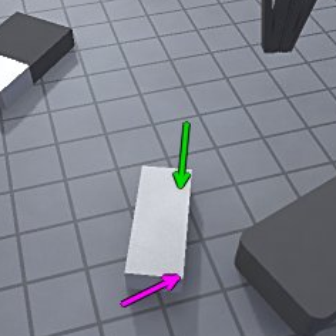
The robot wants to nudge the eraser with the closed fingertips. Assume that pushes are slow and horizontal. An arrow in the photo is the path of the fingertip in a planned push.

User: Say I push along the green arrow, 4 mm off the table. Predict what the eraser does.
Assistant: It slides along with almost no turn.
